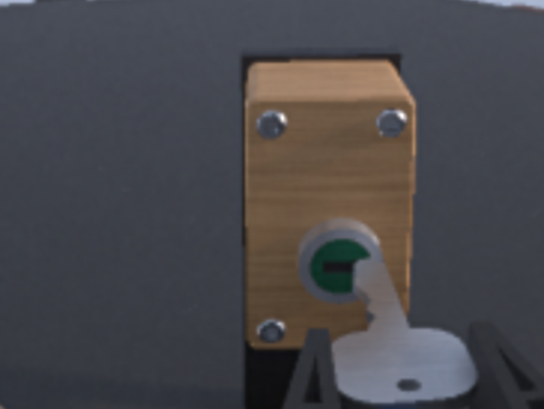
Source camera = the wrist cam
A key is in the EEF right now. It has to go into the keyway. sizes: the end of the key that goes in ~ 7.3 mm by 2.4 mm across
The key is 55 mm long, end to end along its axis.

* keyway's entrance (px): [341, 266]
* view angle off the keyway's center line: 25.8 deg
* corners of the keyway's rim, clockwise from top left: [322, 261], [359, 260], [359, 272], [322, 273]
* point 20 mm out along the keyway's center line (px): [348, 310]
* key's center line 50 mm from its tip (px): [407, 391]
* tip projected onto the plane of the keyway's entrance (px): [364, 260]
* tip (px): [365, 264]
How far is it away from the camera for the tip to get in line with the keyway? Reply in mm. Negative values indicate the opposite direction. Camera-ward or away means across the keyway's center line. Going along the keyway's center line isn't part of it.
0
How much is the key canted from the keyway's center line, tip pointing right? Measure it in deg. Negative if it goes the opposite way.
-2.1
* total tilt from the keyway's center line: 2.1 deg
